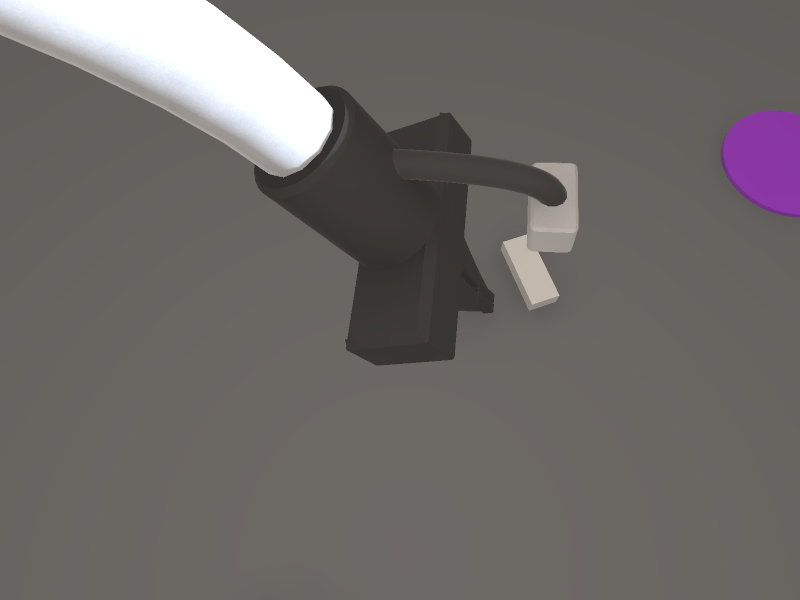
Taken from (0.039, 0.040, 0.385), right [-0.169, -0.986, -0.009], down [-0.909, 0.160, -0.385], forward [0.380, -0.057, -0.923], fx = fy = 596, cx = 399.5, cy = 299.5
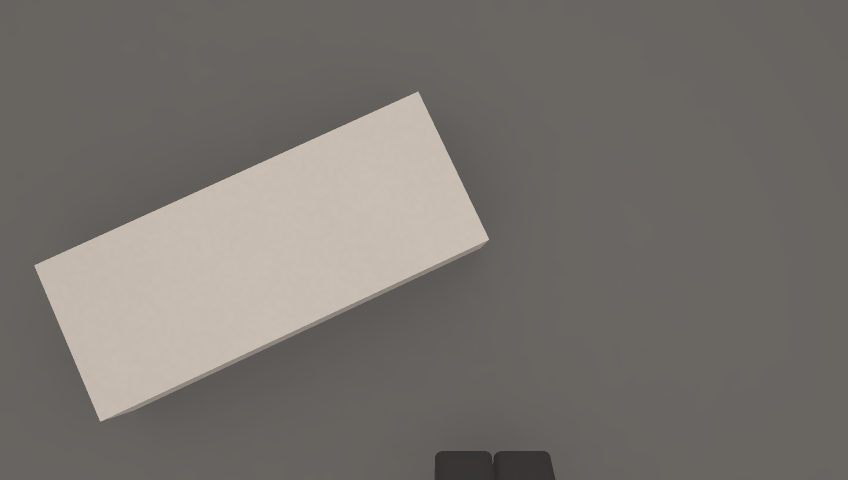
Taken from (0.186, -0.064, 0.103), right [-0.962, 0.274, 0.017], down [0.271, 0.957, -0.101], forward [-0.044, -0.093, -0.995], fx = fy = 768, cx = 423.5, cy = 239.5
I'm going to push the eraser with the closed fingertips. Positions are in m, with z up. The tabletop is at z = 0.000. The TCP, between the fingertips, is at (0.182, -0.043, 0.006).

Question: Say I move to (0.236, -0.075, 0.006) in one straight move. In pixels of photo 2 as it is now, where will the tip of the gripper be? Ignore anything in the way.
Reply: (4, 344)

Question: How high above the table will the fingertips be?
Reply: 0.006 m

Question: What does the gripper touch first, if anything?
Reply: The eraser
